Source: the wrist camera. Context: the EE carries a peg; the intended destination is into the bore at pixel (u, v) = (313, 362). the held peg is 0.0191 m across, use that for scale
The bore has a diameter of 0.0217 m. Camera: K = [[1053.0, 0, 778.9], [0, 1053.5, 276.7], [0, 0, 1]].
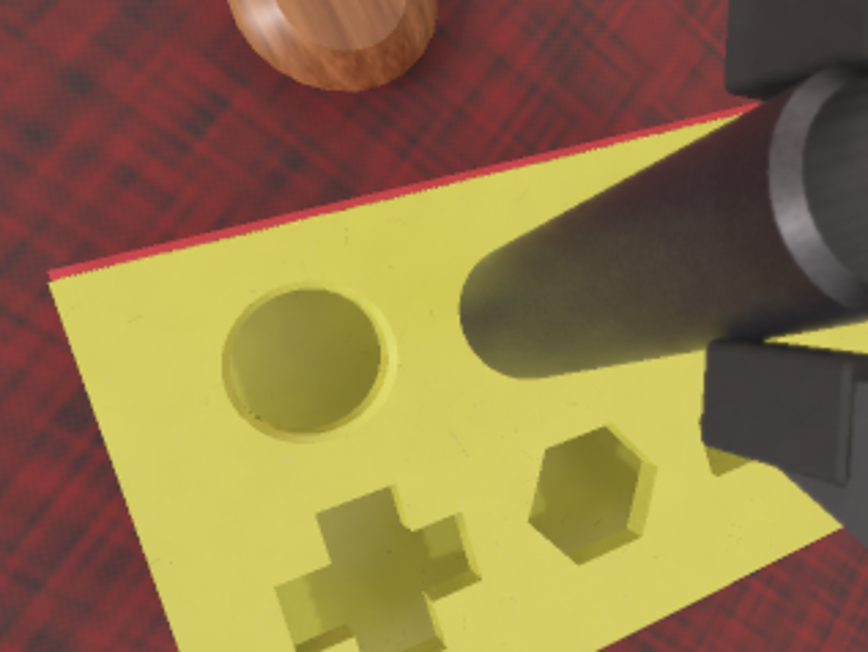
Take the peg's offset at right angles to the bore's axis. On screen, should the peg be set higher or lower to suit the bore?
lower
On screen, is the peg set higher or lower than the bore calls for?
higher
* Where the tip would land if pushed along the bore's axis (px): [477, 305]
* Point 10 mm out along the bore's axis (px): [323, 368]
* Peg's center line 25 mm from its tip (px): [590, 289]
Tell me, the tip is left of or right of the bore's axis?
Right
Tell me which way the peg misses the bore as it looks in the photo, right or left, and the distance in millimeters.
Right, 24.2 millimeters
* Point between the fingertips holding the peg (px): [748, 219]
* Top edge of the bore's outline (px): [312, 288]
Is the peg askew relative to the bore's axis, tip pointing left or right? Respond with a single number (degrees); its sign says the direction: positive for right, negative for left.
0
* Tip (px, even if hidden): [524, 312]
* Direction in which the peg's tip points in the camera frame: [-0.52, 0.14, 0.84]
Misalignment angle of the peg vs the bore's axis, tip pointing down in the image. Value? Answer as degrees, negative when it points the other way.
9
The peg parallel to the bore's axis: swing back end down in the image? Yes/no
Yes
